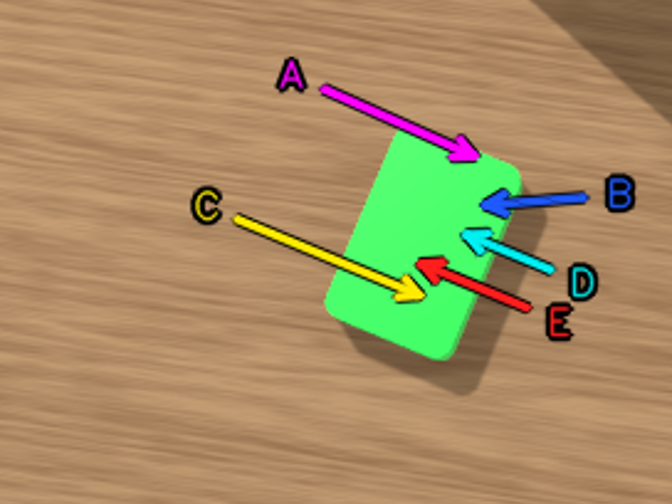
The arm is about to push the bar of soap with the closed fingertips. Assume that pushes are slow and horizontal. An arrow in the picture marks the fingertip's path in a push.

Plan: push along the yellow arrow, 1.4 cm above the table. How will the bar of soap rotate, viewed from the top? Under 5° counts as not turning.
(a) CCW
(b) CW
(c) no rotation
a
